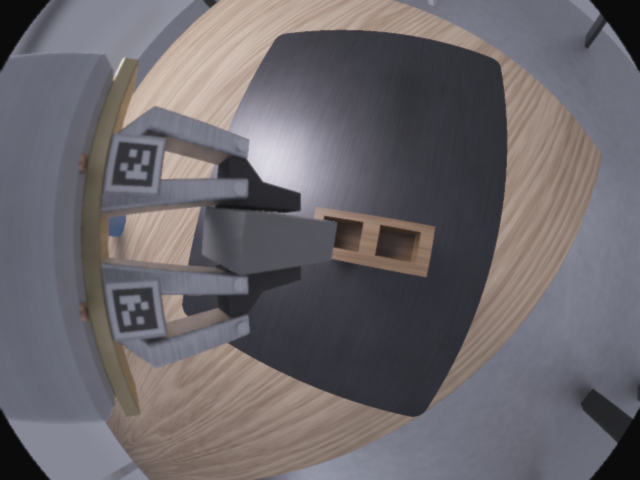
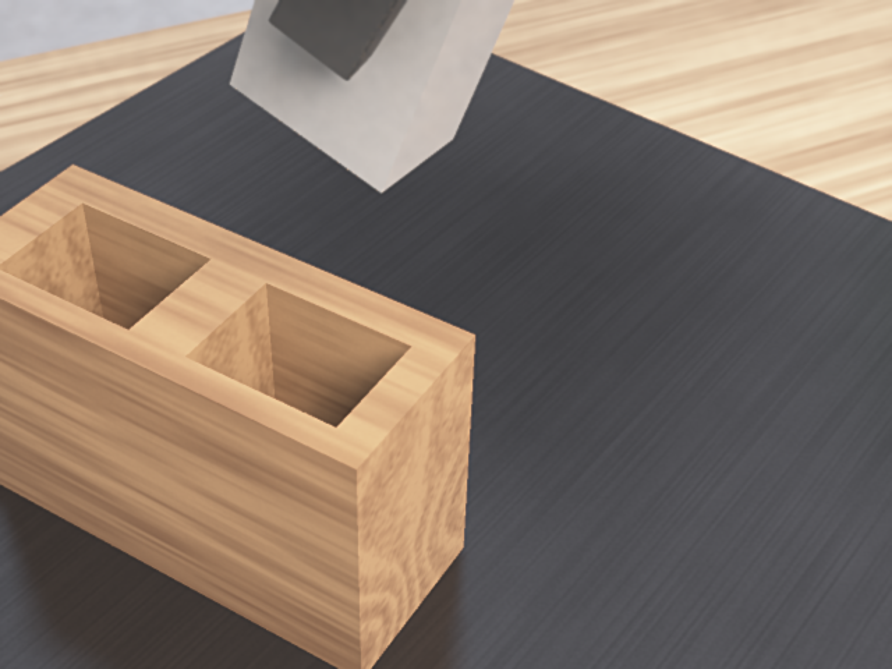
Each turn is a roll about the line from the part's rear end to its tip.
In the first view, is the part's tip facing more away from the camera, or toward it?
Away
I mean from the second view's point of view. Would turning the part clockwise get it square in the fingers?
No
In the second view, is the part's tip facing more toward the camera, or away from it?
Away
